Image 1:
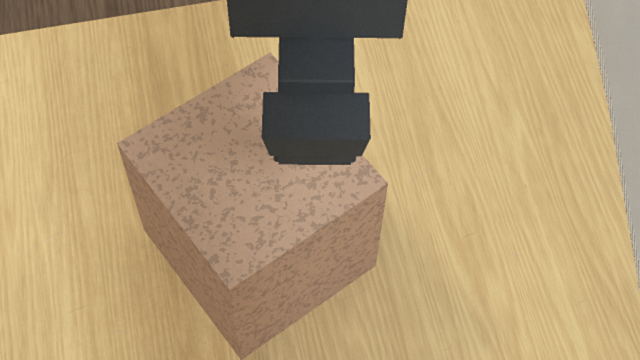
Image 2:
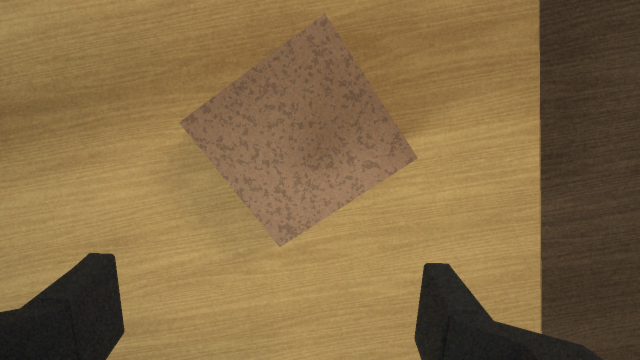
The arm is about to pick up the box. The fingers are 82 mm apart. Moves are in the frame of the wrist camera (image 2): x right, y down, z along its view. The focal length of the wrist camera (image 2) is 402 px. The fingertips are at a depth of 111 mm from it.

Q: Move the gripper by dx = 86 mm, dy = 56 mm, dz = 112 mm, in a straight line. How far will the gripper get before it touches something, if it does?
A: All the way

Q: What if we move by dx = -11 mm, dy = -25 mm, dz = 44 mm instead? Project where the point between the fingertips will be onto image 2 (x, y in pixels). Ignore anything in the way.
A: [256, 200]

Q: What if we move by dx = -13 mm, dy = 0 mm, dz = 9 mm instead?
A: [230, 289]

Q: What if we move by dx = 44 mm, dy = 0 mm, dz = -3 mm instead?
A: [434, 302]

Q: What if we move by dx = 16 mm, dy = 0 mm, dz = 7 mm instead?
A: [327, 291]

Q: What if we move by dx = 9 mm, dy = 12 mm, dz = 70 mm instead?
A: [310, 278]

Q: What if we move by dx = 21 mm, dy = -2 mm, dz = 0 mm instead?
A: [346, 289]

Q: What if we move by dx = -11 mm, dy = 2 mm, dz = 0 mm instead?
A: [232, 307]
